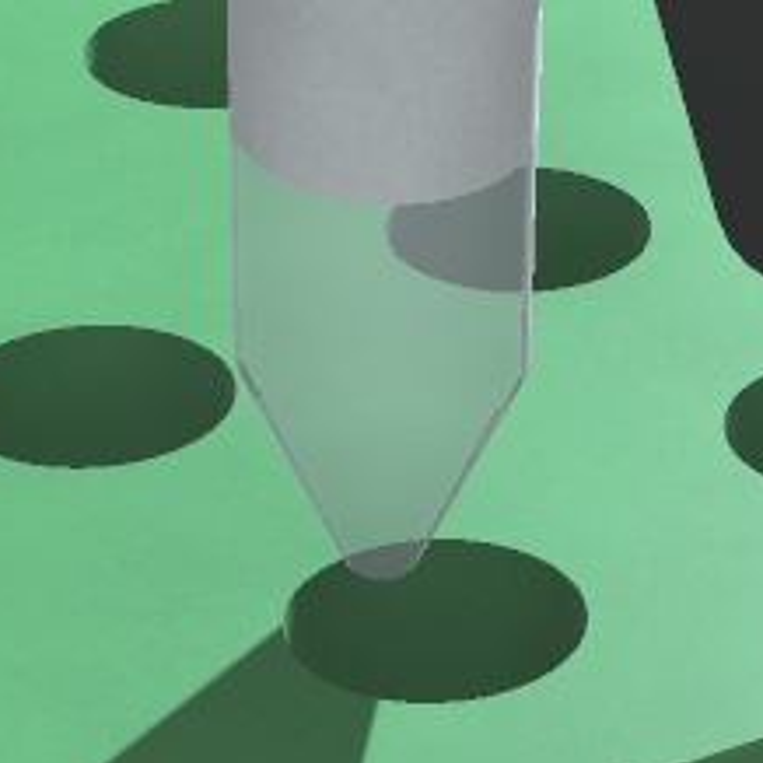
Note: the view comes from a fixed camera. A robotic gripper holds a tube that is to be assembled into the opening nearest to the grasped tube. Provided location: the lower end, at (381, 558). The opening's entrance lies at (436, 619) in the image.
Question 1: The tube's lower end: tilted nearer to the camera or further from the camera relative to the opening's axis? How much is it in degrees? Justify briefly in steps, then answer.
Lower end at (381, 558)
50 mm back along its center line: (384, 104)
If it were straight, that would be at (352, 77)
The difference has a component of 24.9 px nearer to the camera
At about 5.22 px/mm, that's 24.9 / 5.22 = 4.8 mm
Its rear end leans asin(4.8 / 50) = 6° that way, so its lower end points further from the camera
Final answer: 6° further
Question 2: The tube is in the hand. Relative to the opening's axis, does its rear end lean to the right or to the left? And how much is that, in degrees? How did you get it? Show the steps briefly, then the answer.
Lower end at (381, 558)
50 mm back along its center line: (384, 104)
If it were straight, that would be at (352, 77)
The difference has a component of 30.3 px to the right
At about 11.68 px/mm, that's 30.3 / 11.68 = 2.6 mm
Its rear end leans asin(2.6 / 50) = 3° that way, so its lower end points to the left
Final answer: 3° right
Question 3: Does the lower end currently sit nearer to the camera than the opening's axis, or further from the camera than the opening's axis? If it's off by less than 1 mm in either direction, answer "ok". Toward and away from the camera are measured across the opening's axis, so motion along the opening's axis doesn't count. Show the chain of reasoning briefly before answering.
Lower end at (381, 558), opening at (436, 619)
Gap along the axis ≈ 1.6 mm
Pushed straight in, it lands at (382, 572)
Its miss has a component of 48.7 px further from the camera
Scale that way ≈ 5.79 px/mm
Offset = 48.7 / 5.79 = 8.4 mm
Final answer: Further
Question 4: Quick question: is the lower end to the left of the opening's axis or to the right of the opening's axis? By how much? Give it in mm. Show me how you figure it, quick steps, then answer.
Lower end at (381, 558), opening at (436, 619)
Gap along the axis ≈ 1.6 mm
Pushed straight in, it lands at (382, 572)
Its miss has a component of 51.3 px to the left
Scale that way ≈ 10.89 px/mm
Offset = 51.3 / 10.89 = 4.7 mm
Final answer: 4.7 mm left
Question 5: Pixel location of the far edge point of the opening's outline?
(431, 539)
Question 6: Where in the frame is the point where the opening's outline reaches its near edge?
(441, 703)
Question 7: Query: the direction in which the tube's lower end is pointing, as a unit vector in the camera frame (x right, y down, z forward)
[-0.15, 0.75, 0.64]
